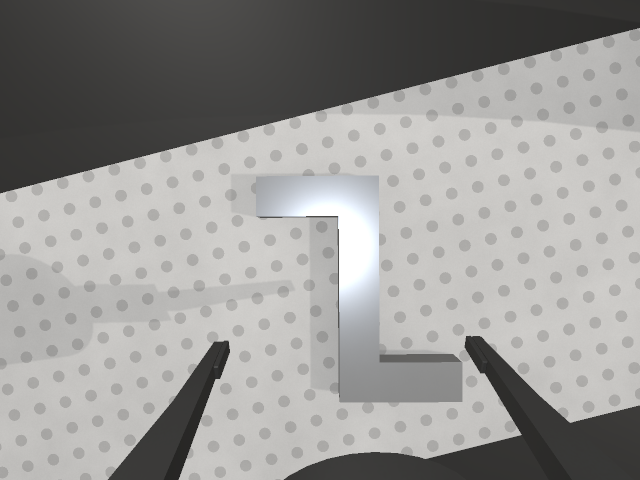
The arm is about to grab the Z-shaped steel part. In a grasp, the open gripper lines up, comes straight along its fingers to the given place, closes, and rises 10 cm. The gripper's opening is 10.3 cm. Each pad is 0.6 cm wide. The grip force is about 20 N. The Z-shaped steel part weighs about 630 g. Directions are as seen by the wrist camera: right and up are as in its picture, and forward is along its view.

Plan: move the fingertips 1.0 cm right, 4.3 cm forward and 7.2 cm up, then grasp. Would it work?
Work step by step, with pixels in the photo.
Open fingertips: (266, 195) and (450, 191)
Their height above the table: 2.5 cm
Way in: clear.
Between the pads: nothing. They close 1.0 cm short of it.
Answer: No.
